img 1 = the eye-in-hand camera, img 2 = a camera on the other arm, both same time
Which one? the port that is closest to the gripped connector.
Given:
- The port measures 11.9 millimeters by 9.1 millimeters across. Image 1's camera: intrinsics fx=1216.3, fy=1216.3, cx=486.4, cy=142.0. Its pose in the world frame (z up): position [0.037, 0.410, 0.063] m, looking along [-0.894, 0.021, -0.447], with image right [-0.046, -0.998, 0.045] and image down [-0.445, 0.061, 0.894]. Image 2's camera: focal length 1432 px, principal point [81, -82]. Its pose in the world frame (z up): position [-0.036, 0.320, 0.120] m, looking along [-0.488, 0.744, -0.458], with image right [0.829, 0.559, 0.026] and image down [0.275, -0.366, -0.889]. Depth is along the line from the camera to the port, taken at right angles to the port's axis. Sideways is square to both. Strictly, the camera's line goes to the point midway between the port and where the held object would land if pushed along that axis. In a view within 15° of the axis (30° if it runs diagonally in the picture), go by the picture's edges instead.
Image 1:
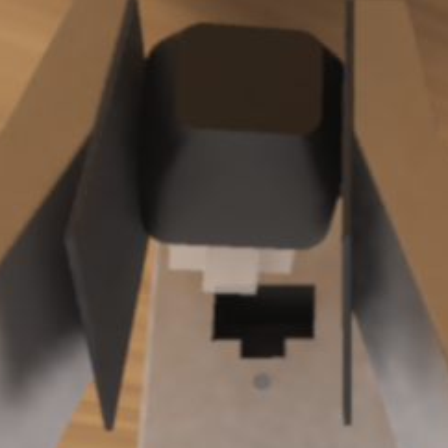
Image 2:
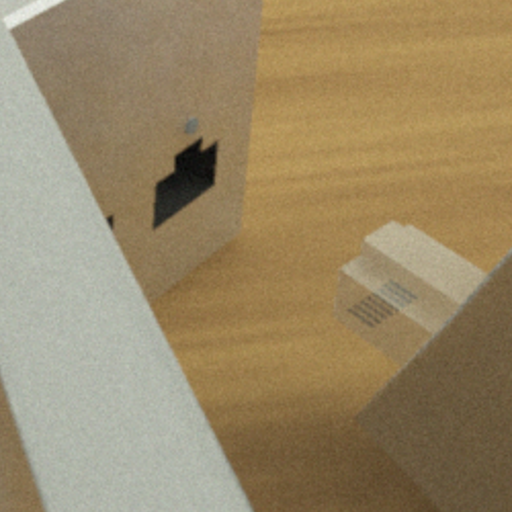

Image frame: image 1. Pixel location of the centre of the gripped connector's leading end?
[231, 241]
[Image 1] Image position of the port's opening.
[264, 312]
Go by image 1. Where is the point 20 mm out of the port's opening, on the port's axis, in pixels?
[251, 248]
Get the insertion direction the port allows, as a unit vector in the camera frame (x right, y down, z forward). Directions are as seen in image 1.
[-0.09, 0.45, 0.89]
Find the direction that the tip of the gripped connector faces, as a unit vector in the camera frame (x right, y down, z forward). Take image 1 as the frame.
[-0.23, 0.45, 0.86]
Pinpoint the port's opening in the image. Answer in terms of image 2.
[186, 184]
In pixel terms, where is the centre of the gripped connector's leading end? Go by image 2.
[370, 269]
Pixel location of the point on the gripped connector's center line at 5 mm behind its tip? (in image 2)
[407, 294]
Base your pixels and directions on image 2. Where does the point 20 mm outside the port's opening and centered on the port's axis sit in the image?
[330, 264]
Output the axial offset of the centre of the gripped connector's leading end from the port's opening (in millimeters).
24.0 mm
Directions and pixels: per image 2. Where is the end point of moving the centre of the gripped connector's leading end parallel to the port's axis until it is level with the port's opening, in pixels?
[194, 173]
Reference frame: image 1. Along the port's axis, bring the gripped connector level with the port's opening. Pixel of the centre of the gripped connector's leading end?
[250, 318]
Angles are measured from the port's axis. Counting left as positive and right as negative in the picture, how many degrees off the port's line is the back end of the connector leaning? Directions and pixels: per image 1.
-7°
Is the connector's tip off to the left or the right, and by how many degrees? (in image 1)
The left, 7°
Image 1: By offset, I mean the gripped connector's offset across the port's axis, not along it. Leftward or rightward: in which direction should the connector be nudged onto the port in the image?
Rightward
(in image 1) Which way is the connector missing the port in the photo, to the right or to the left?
It's missing it to the left.
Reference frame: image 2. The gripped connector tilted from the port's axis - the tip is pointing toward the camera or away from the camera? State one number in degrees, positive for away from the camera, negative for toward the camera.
5
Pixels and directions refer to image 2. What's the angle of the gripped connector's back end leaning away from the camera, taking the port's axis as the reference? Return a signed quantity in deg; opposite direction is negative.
-5
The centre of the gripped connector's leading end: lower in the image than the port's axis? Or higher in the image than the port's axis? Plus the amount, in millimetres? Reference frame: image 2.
Higher, 1.6 mm
